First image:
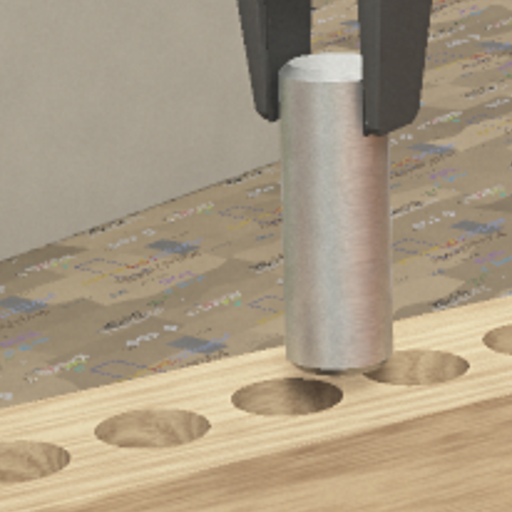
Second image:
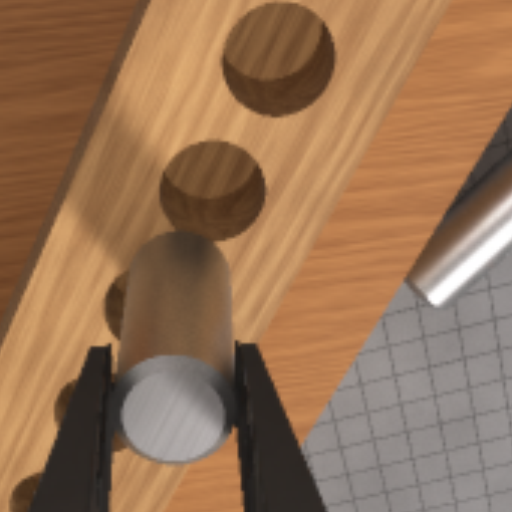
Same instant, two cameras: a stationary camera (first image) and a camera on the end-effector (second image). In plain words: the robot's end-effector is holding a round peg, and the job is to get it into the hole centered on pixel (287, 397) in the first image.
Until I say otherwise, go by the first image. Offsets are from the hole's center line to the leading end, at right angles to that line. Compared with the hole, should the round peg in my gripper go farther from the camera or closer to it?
It should go closer to the camera.
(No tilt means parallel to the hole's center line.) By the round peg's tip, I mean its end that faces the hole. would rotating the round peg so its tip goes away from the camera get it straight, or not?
yes
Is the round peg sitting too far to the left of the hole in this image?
No
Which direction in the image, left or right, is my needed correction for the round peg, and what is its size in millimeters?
Left, 10.3 mm
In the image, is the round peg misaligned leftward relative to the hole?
No
